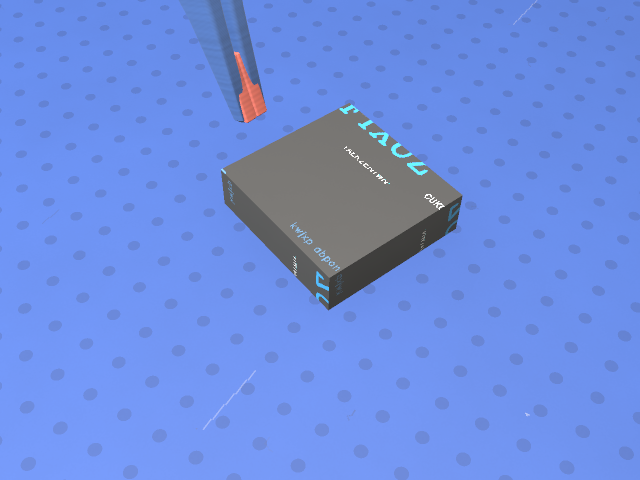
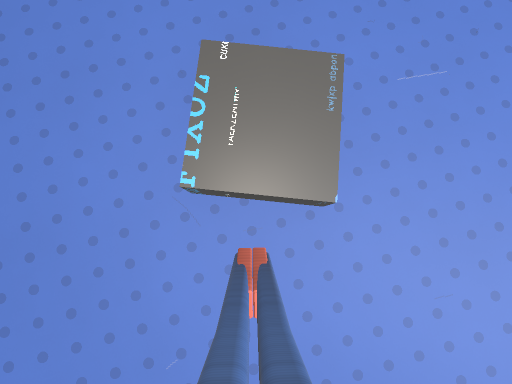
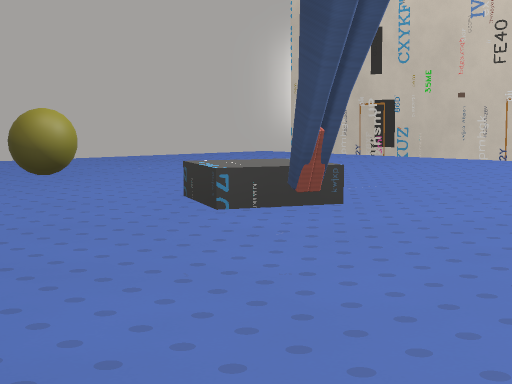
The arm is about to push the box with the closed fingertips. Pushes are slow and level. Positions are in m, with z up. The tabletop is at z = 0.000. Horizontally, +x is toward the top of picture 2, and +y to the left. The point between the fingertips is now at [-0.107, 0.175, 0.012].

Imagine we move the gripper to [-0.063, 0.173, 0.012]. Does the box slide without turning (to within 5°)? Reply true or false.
true

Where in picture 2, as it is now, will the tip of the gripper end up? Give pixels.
[256, 163]

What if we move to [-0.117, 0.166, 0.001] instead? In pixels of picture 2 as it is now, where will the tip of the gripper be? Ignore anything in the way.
[270, 276]

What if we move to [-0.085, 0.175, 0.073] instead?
[253, 187]

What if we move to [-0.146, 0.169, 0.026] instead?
[268, 368]

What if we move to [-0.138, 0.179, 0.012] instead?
[243, 332]
